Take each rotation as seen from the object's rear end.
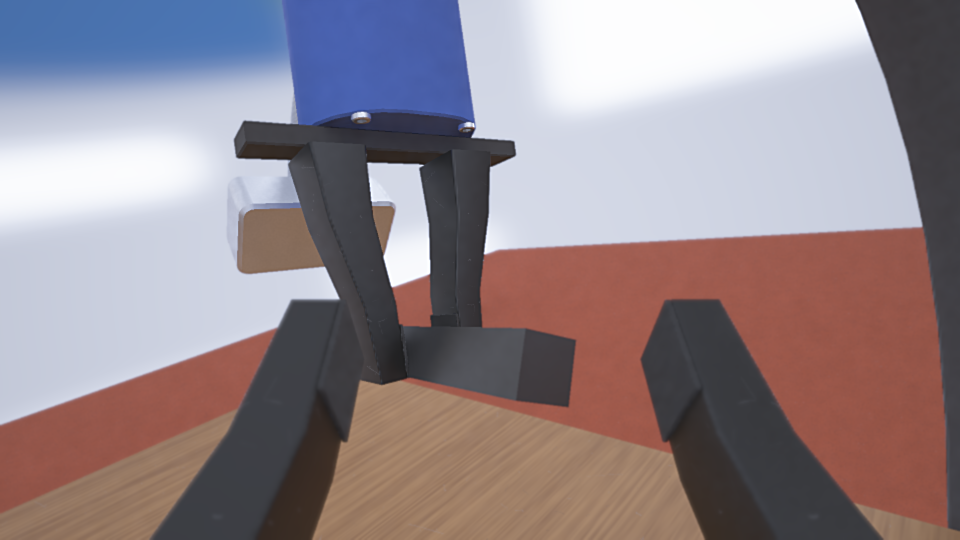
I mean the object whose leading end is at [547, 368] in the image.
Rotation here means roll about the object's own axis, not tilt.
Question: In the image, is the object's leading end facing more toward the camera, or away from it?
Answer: Toward
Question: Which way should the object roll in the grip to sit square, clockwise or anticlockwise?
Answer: Clockwise
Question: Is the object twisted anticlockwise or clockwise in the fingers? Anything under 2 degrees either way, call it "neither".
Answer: Anticlockwise
